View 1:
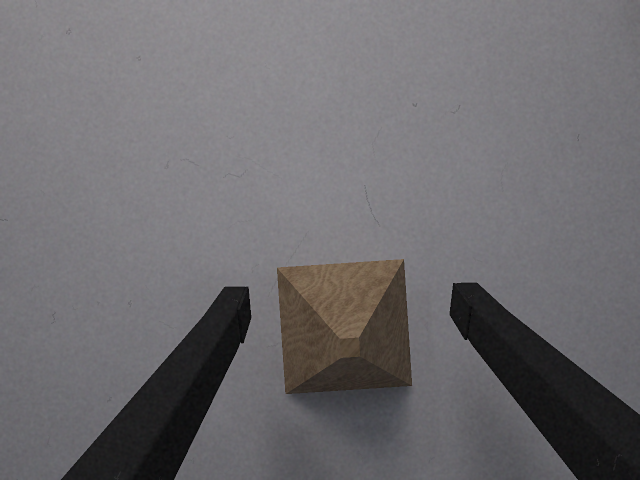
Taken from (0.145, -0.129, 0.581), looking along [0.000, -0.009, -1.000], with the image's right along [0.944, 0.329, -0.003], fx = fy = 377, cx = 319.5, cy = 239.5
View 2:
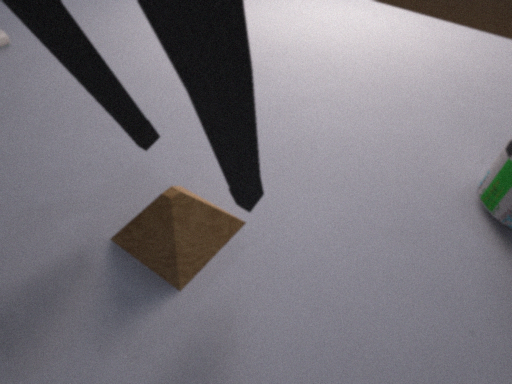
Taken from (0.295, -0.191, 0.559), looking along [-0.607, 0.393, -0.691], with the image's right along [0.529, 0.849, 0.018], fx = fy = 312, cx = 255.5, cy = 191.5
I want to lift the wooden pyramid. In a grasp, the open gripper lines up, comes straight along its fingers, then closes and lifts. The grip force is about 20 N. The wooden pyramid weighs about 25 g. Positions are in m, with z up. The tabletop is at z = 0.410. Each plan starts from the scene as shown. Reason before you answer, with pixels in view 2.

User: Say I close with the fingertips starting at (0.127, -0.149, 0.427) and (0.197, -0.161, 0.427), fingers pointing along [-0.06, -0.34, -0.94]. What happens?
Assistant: Open fingertips: (174, 164) and (202, 243)
Their height above the table: 0.017 m
Way in: clear.
The fingers overlap it by 0.012 m from their tips.
They meet a corner or a slope.
That's too steep for friction to hold.
Answer: It slips out of the fingers as they lift.

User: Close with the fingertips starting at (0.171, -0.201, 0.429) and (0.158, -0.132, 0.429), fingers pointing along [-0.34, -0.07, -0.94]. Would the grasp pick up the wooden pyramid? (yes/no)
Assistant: Open fingertips: (108, 239) and (217, 179)
Their height above the table: 0.019 m
Way in: clear.
The fingers overlap it by 0.016 m from their tips.
They meet a corner or a slope.
That's too steep for friction to hold.
Answer: no
